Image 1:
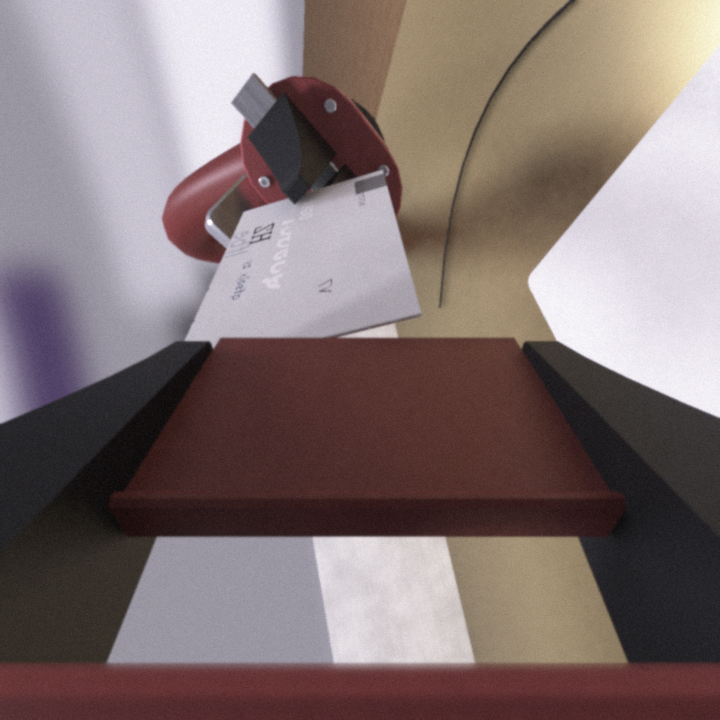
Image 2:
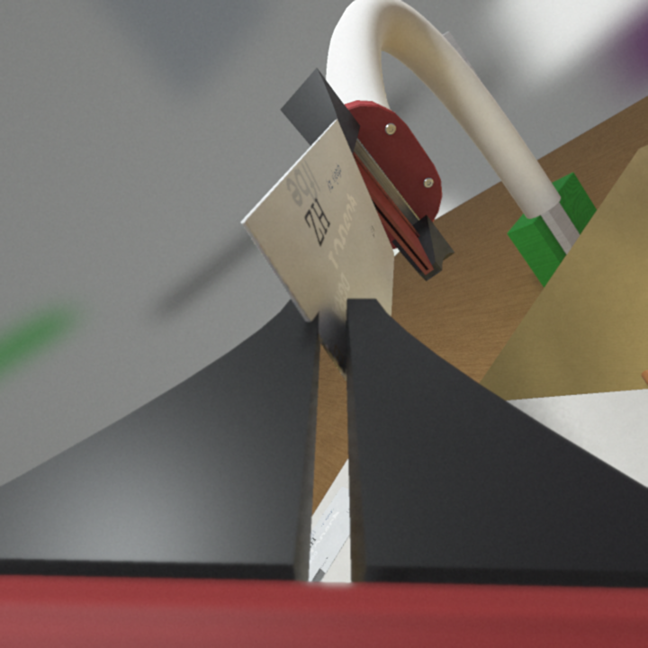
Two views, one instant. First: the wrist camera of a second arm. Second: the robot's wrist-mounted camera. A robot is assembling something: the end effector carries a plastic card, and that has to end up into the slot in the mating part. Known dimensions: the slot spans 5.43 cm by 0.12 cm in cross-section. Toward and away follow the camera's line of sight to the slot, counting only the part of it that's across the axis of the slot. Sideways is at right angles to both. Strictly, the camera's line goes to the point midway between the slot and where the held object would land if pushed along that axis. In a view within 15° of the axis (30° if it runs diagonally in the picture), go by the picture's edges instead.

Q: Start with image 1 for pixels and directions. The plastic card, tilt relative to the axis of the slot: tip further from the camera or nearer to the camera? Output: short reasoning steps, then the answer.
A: Tip at (289, 347)
50 mm back along its center line: (305, 236)
If it were straight, that would be at (317, 260)
The difference has a component of 22.8 px nearer to the camera
At about 3.2 px/mm, that's 22.8 / 3.2 = 7.1 mm
Its back end leans asin(7.1 / 50) = 8° that way, so its tip points further from the camera
Answer: further
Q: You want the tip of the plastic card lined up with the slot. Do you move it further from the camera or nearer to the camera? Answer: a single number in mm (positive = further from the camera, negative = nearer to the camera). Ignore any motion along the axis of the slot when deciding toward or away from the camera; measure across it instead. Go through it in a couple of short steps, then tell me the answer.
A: Image 1: tip at (289, 347), slot at (367, 346)
Image 2: tip at (367, 193), slot at (390, 224)
Let g be the gap along the axis, d the offset away from image 1's camera, and s the offset to the right in image 1
s ≈ -15.2 mm
In image 1 it looks -0.2 mm out along the axis: 0.54 g - 0.83 d - 0.16 s = -0.2
In image 2 it looks -3.9 mm across the axis (right is positive): 0.88 d + 0.47 s = -3.9
Solving: g = 0.8 mm, d = 3.7 mm
Answer: -3.7
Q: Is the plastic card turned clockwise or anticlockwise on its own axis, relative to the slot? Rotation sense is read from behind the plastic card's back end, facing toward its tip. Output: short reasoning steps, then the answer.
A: Across its tip, its midline runs from (175, 375) to (414, 317)
Matched to the slot, that would run from (159, 352) to (416, 343)
So it's rolled about 15° clockwise
Answer: clockwise
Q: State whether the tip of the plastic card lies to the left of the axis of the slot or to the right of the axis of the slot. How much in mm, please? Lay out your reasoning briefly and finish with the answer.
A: Tip at (289, 347), slot at (367, 346)
Gap along the axis ≈ 0.9 mm
Pushed straight in, it lands at (288, 350)
Its miss has a component of 77.0 px to the left
Scale that way ≈ 5.07 px/mm
Offset = 77.0 / 5.07 = 15.2 mm
Answer: left, 15.2 mm
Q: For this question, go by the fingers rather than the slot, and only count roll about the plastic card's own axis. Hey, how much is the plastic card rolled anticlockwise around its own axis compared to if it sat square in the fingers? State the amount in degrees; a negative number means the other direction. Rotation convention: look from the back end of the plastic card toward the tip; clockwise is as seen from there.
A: 28
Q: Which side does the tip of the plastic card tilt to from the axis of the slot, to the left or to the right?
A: right
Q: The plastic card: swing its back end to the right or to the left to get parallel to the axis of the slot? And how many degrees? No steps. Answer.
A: right, 5°
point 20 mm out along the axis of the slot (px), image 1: (367, 302)
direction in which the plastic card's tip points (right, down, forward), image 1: [0.06, 0.68, -0.73]
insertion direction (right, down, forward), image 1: [0.00, 0.56, -0.83]
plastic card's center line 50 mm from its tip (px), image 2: (351, 257)
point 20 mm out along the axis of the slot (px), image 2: (397, 244)
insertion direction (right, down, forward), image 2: [0.02, -0.58, 0.82]
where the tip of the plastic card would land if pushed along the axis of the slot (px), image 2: (367, 193)
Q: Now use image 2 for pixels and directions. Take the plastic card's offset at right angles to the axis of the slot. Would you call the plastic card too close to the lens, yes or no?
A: Yes
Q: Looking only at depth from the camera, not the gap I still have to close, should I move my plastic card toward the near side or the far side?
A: Toward the far side.
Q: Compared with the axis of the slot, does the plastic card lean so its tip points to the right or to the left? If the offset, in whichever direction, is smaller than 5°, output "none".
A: right
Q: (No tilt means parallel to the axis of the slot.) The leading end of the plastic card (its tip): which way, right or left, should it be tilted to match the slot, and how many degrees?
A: Left, 10°
